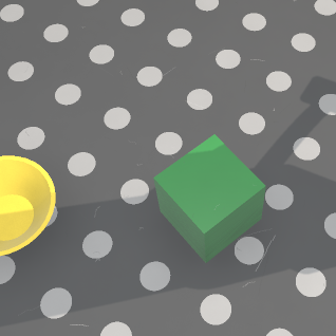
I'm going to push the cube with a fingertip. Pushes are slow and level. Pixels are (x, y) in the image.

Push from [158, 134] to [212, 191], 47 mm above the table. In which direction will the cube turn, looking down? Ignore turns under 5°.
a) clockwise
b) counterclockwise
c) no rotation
c
